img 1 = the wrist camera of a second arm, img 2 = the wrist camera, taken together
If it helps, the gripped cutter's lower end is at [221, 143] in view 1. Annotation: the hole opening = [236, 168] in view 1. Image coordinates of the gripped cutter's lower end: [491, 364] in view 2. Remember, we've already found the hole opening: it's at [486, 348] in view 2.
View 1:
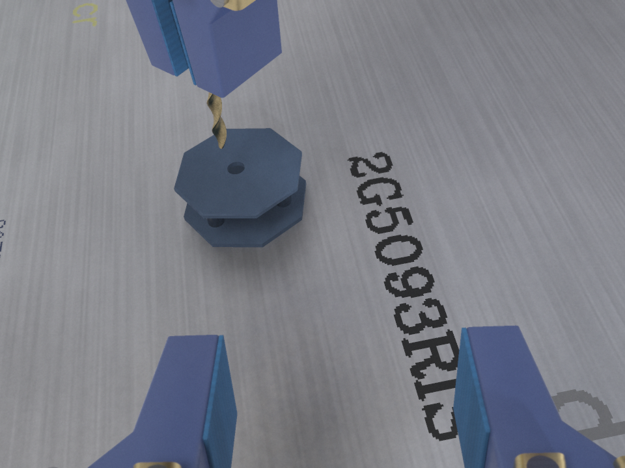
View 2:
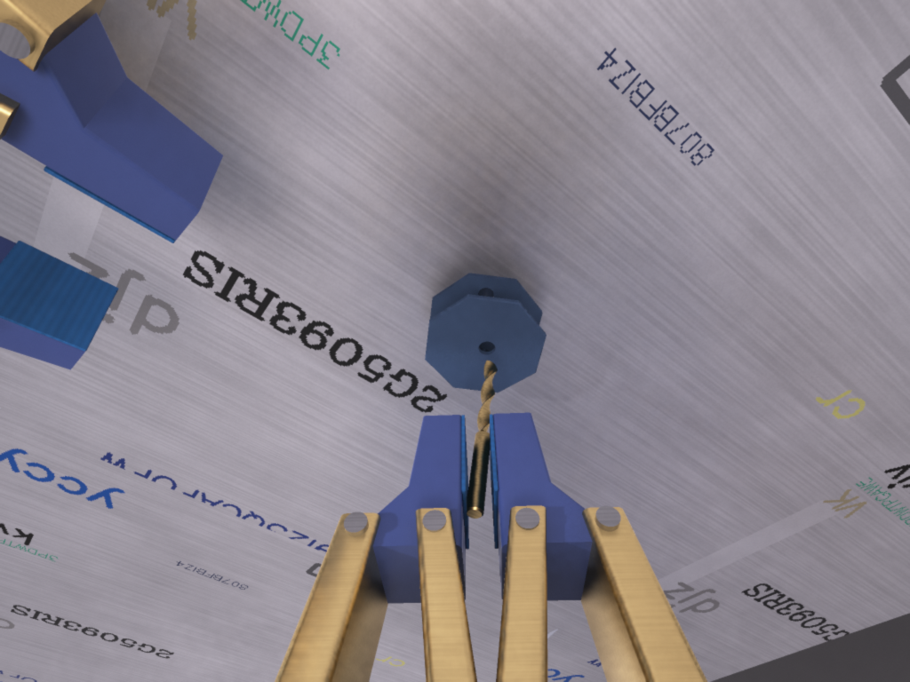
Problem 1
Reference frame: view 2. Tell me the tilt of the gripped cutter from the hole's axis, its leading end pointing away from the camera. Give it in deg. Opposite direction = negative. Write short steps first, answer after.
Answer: Leading end at [491, 364]
50 mm back along its center line: [474, 508]
If it were straight, that would be at [495, 509]
The difference has a component of 0.2 px farther from the camera
At about 2.77 px/mm, that's 0.2 / 2.77 = 0.1 mm
Its tail end leans asin(0.1 / 50) = 0° that way
Answer: 0
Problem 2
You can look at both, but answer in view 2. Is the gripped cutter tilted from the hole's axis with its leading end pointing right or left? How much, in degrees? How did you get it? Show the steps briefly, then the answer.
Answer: Leading end at [491, 364]
50 mm back along its center line: [474, 508]
If it were straight, that would be at [495, 509]
The difference has a component of 20.5 px left
At about 4.57 px/mm, that's 20.5 / 4.57 = 4.5 mm
Its tail end leans asin(4.5 / 50) = 5° that way, so its leading end points right
Answer: 5° right
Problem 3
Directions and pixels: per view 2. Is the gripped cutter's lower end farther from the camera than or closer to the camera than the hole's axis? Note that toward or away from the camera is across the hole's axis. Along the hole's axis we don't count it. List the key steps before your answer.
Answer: View 2: leading end at [491, 364], hole at [486, 348]
View 1: leading end at [221, 143], hole at [236, 168]
Let g be the gap along the axis, d the offset away from view 2's camera, and s the offset to the right in view 2
s ≈ 1.2 mm
In view 2 it looks 4.9 mm out along the axis: 0.61 g + 0.79 d = 4.9
In view 1 it looks -2.4 mm across the axis (right is positive): 0.8 d - 0.61 s = -2.4
Solving: g = 10.7 mm, d = -2.1 mm
Answer: closer
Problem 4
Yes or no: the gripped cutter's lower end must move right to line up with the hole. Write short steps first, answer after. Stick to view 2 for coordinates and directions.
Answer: Leading end at [491, 364], hole at [486, 348]
Gap along the axis ≈ 10.7 mm
Pushed straight in, it lands at [490, 342]
Its miss has a component of 3.9 px right
Scale that way ≈ 3.19 px/mm
Offset = 3.9 / 3.19 = 1.2 mm
Answer: no
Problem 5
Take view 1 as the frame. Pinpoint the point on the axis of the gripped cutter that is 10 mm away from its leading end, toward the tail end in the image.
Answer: [216, 117]
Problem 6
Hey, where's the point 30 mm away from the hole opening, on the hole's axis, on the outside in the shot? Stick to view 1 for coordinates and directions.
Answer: [216, 86]
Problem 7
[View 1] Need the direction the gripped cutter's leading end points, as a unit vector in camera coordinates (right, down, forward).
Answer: [0.02, 0.60, 0.80]
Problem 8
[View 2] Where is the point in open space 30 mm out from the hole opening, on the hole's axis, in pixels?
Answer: [488, 416]
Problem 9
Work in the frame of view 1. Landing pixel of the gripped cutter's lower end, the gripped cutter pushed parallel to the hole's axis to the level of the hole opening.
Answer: [228, 170]
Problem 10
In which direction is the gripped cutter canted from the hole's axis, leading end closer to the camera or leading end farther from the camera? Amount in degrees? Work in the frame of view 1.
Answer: 4° farther
